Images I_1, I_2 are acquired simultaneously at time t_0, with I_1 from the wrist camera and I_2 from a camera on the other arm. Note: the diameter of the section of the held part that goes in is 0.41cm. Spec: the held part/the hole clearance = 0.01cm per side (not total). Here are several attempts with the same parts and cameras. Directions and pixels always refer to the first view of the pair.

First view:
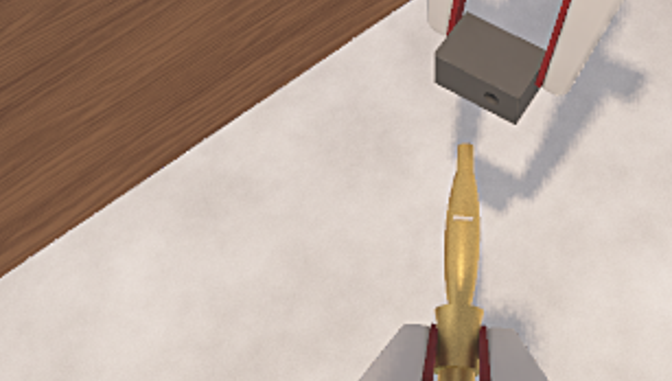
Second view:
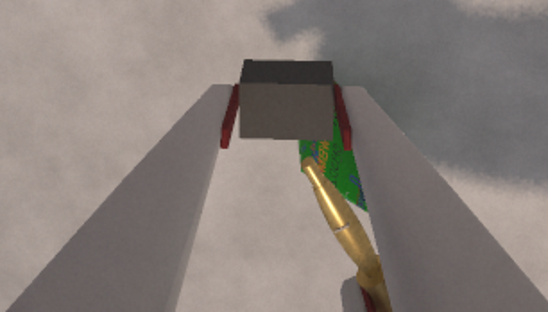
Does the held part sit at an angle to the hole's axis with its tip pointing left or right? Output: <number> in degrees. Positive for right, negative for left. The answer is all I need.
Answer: -29
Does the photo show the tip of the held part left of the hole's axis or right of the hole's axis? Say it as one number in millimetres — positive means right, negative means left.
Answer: 1.6
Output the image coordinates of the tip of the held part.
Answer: (465, 146)
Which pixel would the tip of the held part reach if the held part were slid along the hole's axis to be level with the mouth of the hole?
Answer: (492, 108)

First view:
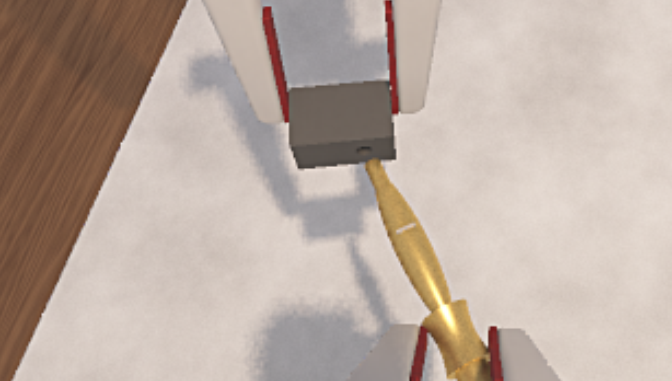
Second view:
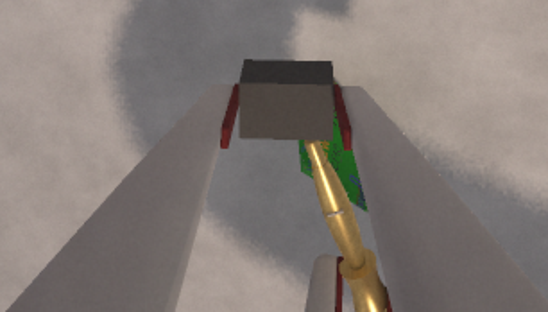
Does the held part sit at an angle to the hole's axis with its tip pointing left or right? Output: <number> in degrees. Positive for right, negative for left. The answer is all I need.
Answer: -20
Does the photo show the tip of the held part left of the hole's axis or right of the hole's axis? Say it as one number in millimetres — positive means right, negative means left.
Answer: 1.6
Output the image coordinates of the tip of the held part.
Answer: (372, 163)
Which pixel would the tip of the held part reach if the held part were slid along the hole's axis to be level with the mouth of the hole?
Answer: (371, 150)

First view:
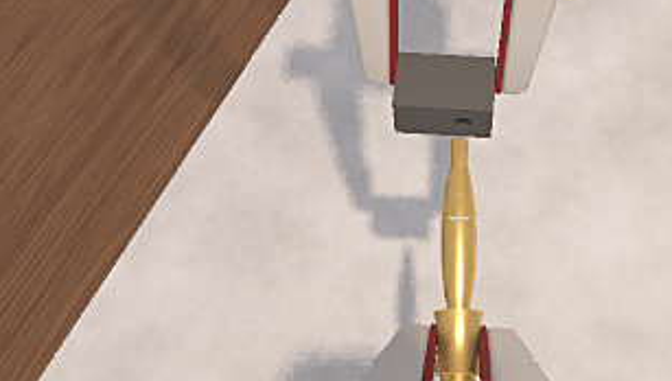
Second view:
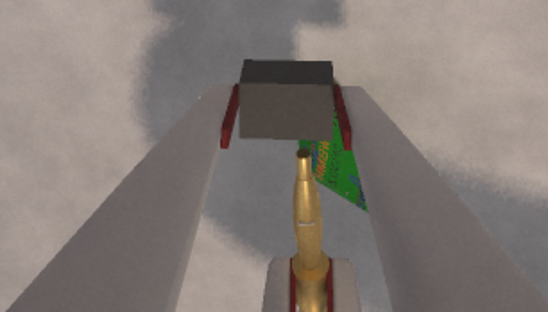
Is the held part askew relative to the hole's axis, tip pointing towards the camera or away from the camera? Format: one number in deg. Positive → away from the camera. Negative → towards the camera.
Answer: -9
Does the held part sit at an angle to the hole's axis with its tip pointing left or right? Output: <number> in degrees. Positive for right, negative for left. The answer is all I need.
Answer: -4
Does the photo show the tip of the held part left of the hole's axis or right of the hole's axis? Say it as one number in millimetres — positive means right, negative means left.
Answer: -0.5
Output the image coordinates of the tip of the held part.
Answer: (459, 140)
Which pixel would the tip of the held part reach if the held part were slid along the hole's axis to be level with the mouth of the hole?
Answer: (461, 118)

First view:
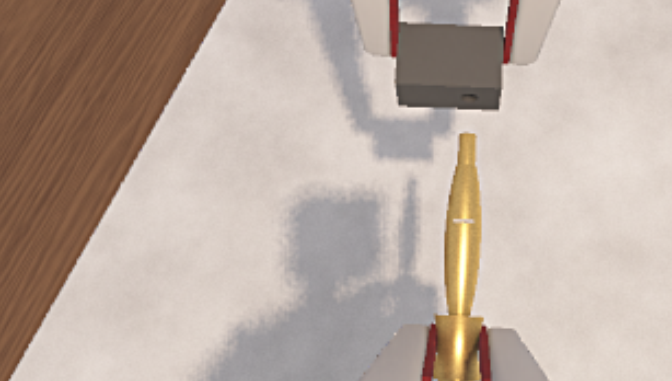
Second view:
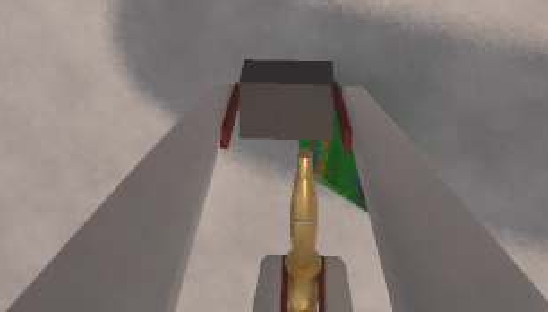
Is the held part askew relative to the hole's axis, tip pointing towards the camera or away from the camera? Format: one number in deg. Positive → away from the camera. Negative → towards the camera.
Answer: -9
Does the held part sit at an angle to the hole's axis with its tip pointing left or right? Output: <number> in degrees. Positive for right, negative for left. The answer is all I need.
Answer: 0
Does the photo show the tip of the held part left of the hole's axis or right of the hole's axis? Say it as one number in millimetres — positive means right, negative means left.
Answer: 0.0
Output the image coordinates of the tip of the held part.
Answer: (467, 134)
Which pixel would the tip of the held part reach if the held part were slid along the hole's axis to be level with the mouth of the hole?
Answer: (469, 100)

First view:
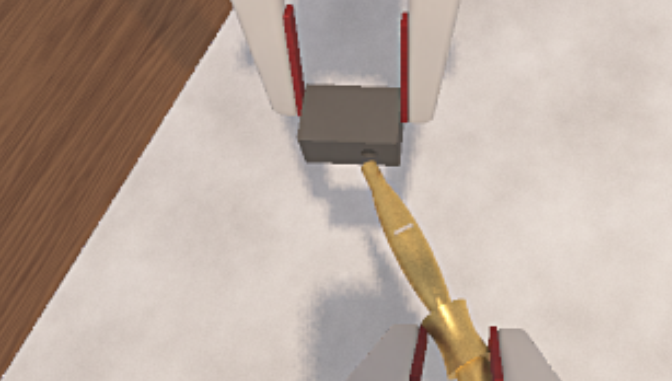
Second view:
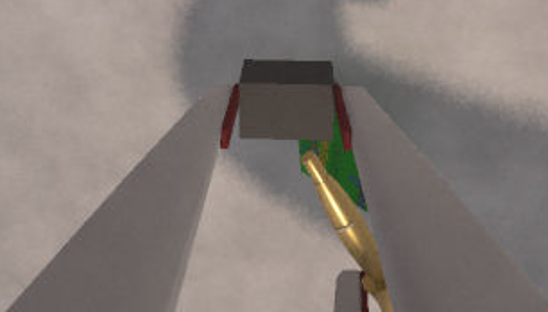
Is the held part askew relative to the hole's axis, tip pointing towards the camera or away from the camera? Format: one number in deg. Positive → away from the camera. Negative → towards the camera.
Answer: 6
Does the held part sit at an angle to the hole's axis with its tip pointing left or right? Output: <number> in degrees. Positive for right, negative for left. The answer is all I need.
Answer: -29
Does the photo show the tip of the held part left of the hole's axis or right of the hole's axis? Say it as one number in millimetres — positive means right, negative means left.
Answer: 0.1
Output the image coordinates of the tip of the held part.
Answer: (368, 165)
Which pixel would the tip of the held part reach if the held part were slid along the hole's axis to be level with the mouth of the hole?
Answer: (370, 145)

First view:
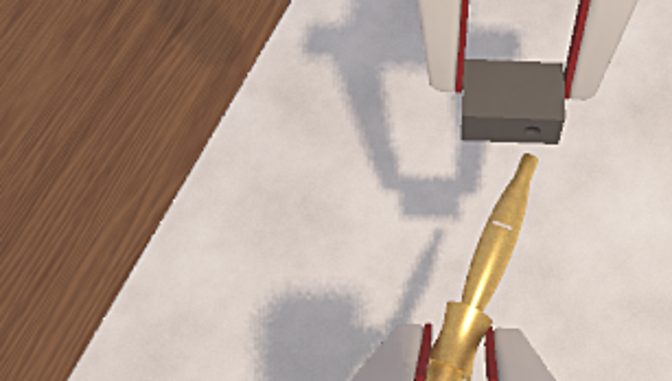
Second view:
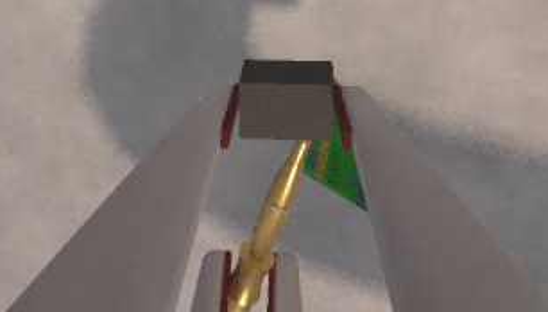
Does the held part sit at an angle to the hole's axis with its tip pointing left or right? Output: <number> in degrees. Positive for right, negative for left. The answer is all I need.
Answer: 20
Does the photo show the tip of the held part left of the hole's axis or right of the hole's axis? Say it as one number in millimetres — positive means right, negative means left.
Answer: -0.4
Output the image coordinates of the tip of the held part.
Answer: (530, 157)
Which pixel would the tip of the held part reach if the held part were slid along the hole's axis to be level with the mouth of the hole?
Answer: (530, 137)
